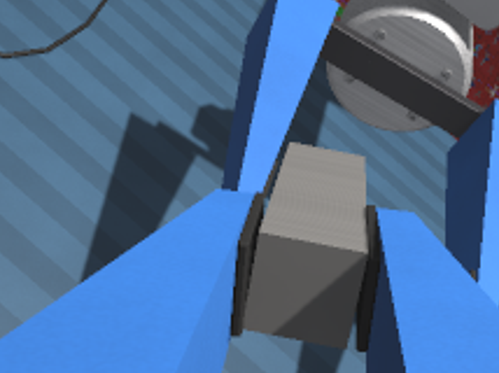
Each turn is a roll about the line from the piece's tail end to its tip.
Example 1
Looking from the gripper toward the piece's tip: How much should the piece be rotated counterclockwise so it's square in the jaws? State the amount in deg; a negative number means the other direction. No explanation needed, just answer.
4
